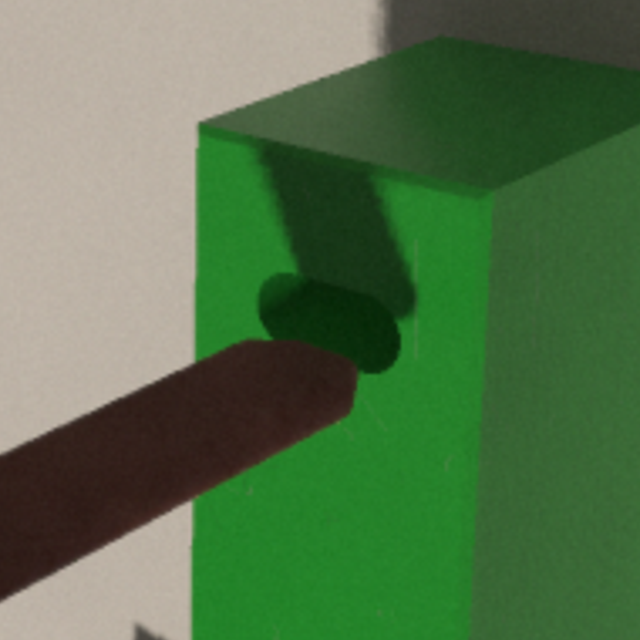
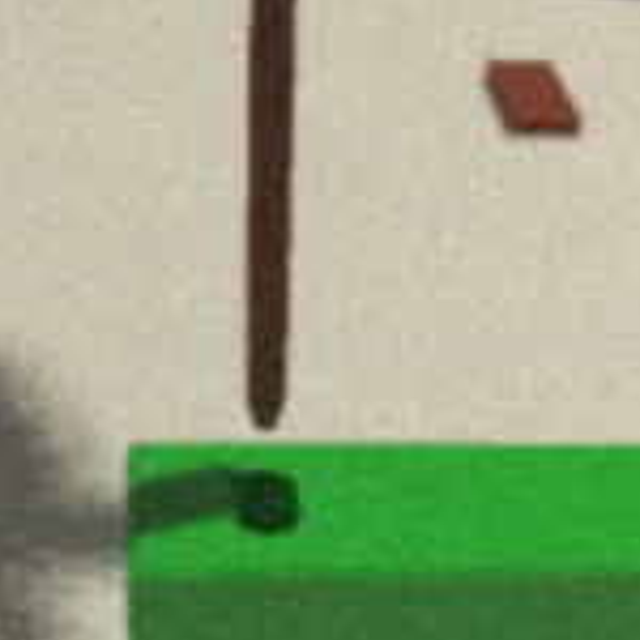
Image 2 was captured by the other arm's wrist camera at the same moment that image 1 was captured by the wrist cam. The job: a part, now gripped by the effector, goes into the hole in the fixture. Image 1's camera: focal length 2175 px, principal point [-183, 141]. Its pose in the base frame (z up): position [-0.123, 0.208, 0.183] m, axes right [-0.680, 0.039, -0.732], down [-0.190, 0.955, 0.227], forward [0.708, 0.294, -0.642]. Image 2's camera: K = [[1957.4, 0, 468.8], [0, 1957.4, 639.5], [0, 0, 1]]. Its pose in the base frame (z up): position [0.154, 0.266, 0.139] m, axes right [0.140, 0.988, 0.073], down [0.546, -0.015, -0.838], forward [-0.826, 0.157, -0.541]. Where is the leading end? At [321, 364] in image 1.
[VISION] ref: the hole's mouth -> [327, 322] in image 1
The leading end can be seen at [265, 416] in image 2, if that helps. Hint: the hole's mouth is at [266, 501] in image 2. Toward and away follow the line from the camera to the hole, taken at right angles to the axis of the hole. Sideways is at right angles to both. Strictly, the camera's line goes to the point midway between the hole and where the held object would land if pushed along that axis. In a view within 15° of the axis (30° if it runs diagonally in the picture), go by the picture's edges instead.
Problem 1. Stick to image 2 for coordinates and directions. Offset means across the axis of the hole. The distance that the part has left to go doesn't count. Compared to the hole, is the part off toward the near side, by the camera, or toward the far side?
Toward the far side, 4.6 mm.

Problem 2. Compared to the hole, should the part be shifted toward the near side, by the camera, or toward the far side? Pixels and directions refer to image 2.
Toward the near side, 4.6 mm.
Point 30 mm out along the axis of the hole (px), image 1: [92, 436]
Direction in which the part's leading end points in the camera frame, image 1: [0.73, -0.23, 0.64]
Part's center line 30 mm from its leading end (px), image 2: [270, 136]
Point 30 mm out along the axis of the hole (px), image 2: [271, 228]
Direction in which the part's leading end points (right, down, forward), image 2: [-0.07, 0.84, 0.54]
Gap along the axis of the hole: 7.5 mm
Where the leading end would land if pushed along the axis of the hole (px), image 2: [263, 480]
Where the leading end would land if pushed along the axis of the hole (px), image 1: [375, 337]

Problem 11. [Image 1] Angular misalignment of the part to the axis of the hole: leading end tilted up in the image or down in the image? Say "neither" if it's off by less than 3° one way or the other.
neither

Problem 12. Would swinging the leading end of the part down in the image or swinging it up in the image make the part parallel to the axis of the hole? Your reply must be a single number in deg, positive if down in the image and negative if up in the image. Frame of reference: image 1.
0
